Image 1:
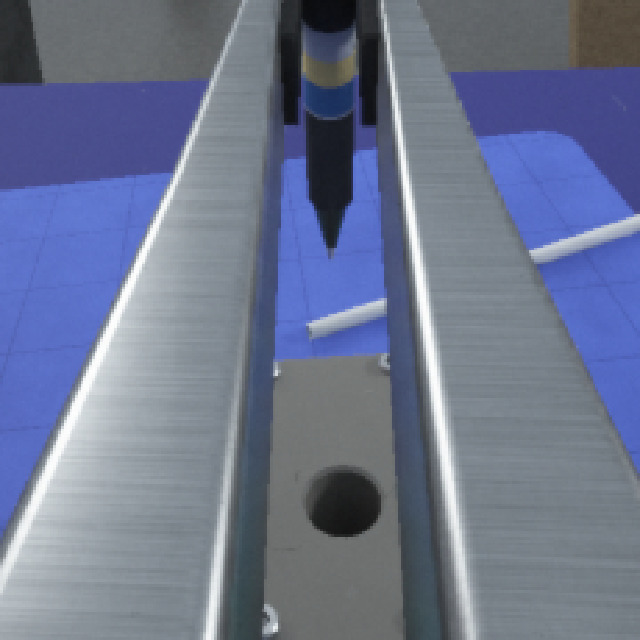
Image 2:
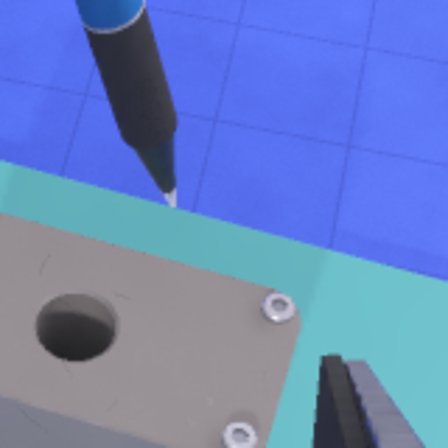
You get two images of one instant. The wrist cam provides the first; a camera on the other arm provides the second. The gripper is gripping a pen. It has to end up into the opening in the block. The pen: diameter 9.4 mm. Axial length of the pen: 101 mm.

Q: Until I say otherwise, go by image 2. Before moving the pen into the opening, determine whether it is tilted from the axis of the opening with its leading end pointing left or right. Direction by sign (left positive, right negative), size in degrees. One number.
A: -17

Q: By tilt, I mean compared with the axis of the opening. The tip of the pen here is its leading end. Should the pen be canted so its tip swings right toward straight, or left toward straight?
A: Left

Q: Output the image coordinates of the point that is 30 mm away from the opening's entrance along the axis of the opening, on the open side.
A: (82, 238)

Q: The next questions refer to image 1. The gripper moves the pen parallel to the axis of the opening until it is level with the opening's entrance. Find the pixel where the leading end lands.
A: (346, 440)

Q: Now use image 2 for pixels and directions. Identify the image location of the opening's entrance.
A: (75, 324)

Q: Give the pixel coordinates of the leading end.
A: (173, 205)

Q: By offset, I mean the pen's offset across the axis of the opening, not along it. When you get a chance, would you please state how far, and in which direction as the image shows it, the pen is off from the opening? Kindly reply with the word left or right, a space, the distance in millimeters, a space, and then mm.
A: right 15.4 mm

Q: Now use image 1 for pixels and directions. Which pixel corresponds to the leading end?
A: (330, 258)

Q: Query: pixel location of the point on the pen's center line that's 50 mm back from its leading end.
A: (329, 83)

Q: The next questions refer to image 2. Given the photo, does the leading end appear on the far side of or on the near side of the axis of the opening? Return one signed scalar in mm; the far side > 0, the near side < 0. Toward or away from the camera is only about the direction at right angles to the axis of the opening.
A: -4.8

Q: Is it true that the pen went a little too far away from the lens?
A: No

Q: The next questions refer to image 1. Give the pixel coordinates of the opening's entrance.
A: (342, 500)

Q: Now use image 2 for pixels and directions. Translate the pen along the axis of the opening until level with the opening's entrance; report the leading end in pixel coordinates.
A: (148, 353)

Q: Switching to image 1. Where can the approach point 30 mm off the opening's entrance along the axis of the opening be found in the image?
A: (332, 385)

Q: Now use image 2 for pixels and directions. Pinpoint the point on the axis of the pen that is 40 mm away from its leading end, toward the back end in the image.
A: (120, 36)

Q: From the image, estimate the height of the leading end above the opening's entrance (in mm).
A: 49.1 mm

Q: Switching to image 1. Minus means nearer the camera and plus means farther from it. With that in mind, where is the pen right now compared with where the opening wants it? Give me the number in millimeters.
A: +16.0 mm

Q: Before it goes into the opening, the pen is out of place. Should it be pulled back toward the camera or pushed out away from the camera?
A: Pulled back

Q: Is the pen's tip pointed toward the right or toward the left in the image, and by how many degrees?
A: Toward the left, 3°

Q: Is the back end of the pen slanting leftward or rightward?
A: It slants rightward.
